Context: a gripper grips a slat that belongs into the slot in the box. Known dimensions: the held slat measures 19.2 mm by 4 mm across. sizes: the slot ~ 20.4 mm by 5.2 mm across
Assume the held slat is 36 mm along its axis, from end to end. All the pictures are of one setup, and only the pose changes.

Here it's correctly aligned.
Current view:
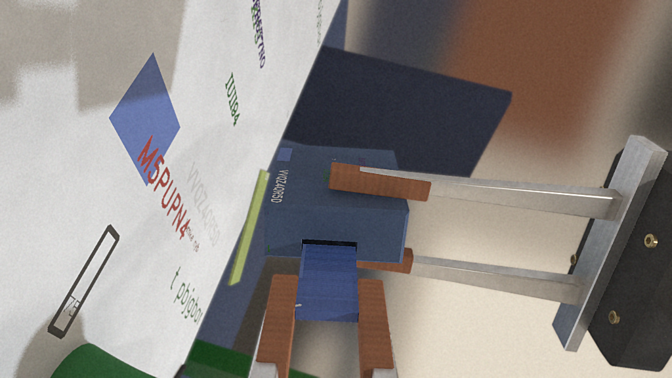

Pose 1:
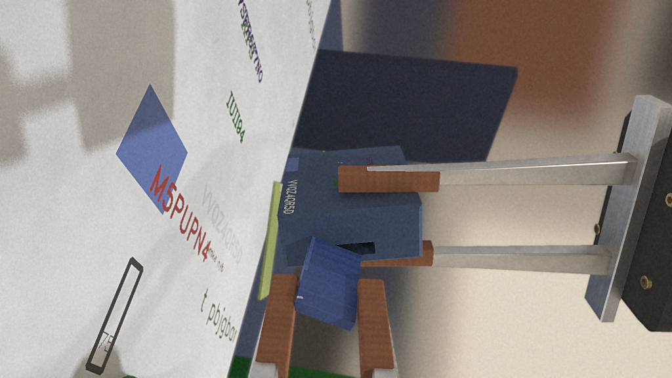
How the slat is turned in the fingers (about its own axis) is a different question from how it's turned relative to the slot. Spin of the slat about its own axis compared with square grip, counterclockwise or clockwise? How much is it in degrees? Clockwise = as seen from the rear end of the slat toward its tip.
clockwise, 18°

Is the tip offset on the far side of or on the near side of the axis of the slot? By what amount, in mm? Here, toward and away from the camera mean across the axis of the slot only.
near side, 1.4 mm

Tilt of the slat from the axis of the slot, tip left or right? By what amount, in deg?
right, 6°

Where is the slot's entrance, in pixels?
x=347, y=250

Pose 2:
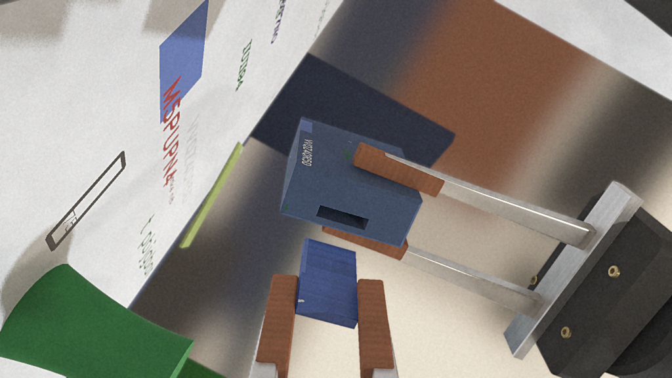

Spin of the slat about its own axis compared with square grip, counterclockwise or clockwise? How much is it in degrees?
clockwise, 15°

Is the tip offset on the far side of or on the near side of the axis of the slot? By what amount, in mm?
far side, 2.9 mm

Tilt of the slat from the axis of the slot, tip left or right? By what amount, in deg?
right, 2°

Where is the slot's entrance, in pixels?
x=342, y=217

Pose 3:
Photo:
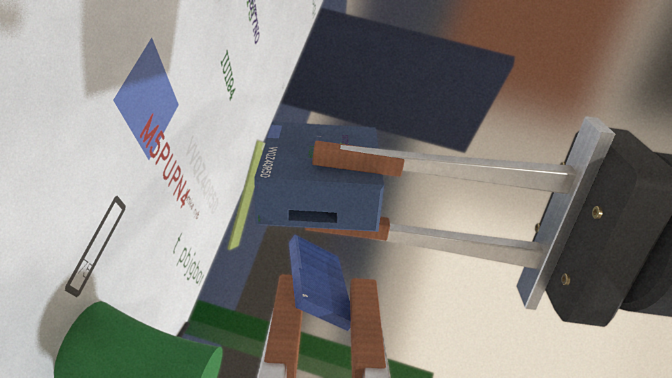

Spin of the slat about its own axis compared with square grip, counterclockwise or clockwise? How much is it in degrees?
clockwise, 32°

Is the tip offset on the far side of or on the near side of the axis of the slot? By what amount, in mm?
near side, 3.1 mm

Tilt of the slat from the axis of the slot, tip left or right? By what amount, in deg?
left, 8°

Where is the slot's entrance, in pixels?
x=312, y=216

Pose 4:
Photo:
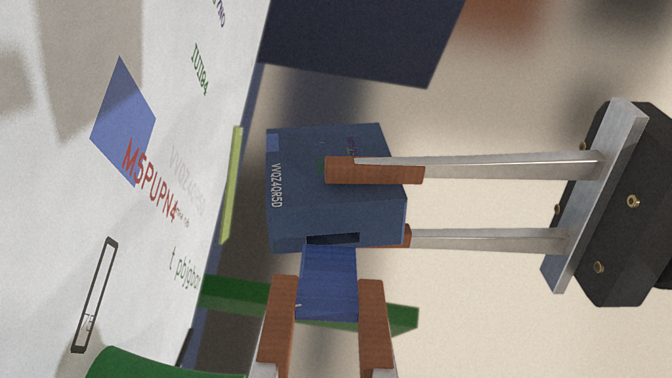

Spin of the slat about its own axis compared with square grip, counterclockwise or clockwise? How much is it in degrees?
0°

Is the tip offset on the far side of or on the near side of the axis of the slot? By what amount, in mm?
near side, 2.4 mm

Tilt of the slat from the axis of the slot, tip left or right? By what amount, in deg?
right, 6°

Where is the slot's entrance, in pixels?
x=333, y=239

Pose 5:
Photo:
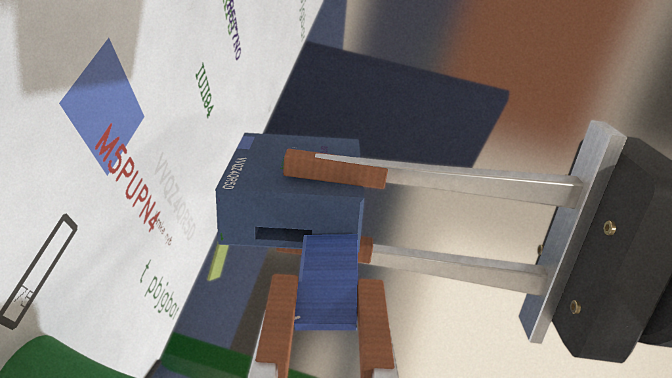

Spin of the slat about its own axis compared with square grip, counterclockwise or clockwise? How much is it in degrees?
counterclockwise, 7°

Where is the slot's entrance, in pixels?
x=283, y=234

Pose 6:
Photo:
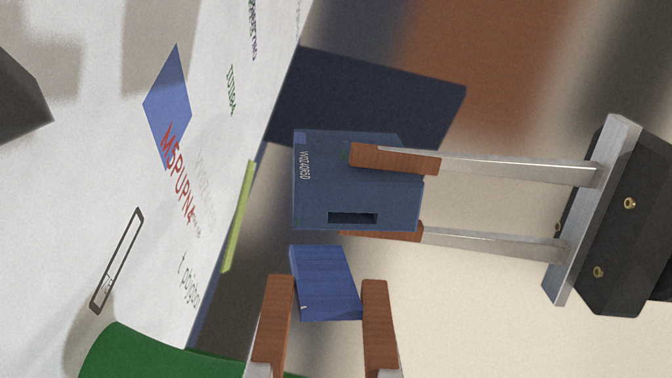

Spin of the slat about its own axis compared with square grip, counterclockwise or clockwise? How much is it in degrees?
clockwise, 4°

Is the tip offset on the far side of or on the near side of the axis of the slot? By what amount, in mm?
near side, 2.7 mm

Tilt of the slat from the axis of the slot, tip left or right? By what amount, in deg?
left, 5°

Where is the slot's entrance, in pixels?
x=352, y=218

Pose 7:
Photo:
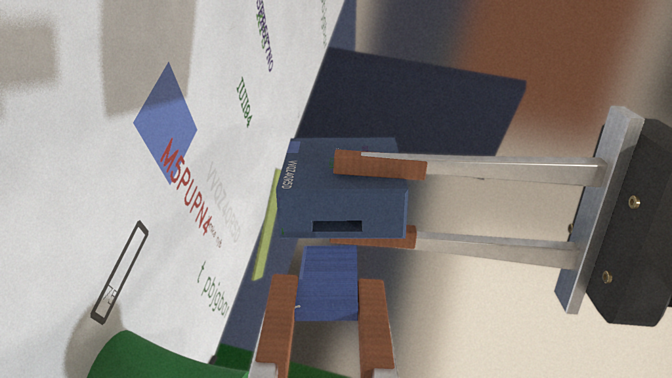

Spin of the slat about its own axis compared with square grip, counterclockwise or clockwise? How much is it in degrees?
counterclockwise, 5°

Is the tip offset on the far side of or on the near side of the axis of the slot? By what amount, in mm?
near side, 1.8 mm

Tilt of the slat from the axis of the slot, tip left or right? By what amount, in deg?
right, 1°

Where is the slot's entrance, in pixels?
x=337, y=226
